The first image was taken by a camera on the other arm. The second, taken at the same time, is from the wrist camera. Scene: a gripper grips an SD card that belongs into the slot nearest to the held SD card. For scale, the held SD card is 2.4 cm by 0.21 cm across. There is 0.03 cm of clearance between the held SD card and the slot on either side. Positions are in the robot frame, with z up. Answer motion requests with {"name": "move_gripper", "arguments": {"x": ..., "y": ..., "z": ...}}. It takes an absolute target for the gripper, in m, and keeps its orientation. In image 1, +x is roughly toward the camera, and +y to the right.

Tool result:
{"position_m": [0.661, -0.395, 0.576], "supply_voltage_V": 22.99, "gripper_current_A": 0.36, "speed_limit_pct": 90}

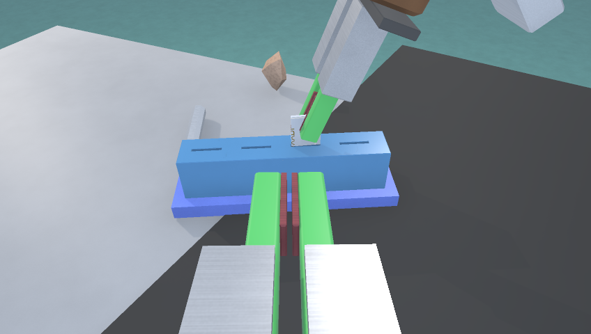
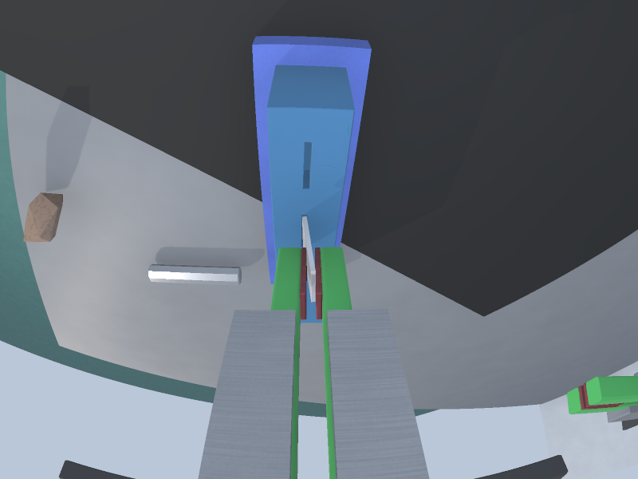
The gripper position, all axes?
[0.661, -0.395, 0.576]
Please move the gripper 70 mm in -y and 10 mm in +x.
{"name": "move_gripper", "arguments": {"x": 0.671, "y": -0.465, "z": 0.576}}
